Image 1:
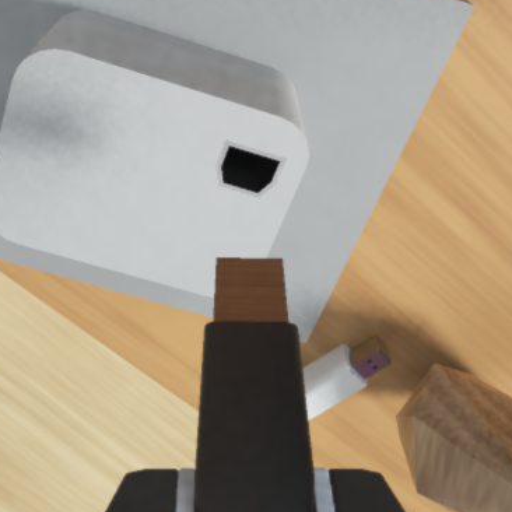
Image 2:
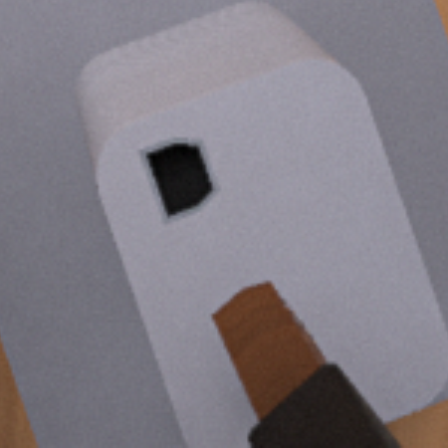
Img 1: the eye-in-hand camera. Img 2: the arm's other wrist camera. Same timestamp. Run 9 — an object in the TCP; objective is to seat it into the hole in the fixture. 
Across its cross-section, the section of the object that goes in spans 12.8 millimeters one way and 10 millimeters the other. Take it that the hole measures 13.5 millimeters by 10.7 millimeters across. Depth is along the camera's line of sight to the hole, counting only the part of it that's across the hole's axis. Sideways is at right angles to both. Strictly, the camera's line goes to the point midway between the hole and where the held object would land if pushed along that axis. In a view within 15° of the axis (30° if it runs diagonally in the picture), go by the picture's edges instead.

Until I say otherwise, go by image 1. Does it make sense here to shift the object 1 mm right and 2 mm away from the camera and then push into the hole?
No. That move goes the wrong way. Turn the object 19° clockwise, as seen from its tail end. Shift the object 1 mm right and 2 mm towards the camera. Then push it straight in.
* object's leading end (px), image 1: [249, 277]
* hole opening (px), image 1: [247, 170]
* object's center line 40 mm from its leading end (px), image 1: [253, 504]
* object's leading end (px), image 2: [262, 324]
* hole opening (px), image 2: [181, 176]
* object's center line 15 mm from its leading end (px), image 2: [316, 426]
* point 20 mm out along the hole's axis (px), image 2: [216, 252]
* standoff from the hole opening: 35 mm
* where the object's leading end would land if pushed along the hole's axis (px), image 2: [189, 173]
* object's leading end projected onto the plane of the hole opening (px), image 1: [245, 176]
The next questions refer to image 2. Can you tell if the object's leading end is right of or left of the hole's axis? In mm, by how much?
right, 2 mm
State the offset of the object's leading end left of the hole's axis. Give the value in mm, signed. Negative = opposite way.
-2
